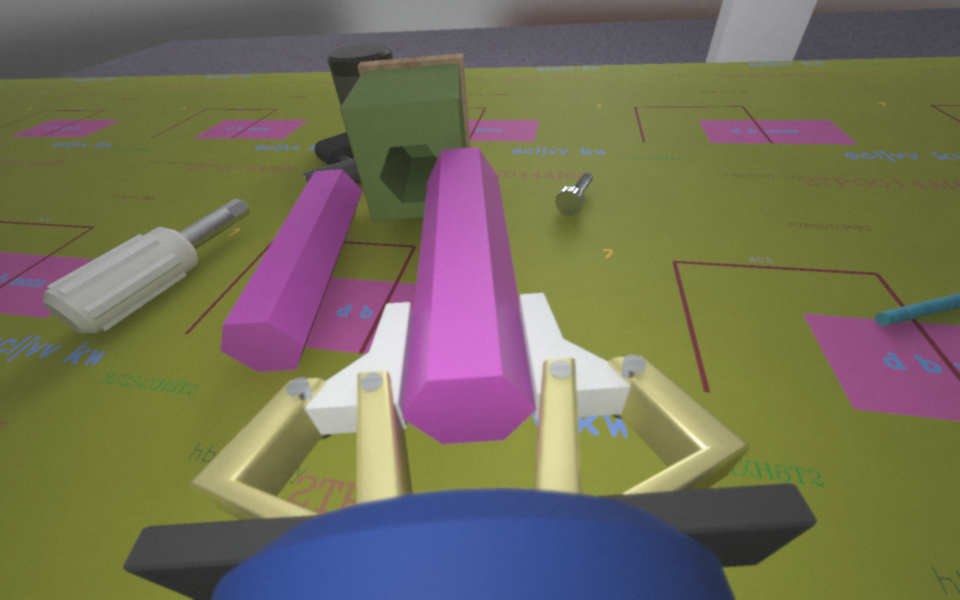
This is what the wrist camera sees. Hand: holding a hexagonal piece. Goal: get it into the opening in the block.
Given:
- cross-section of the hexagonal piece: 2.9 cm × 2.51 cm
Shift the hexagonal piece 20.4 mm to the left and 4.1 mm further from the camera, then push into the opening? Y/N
Yes. It's already straight, so go ahead.
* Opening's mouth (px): (413, 175)
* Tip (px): (462, 178)
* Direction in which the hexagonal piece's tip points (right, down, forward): [-0.04, -0.68, 0.73]
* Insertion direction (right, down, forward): [-0.04, -0.69, 0.73]
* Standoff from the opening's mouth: 5.9 mm
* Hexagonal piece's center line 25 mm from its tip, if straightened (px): (463, 210)
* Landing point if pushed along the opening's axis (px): (462, 172)
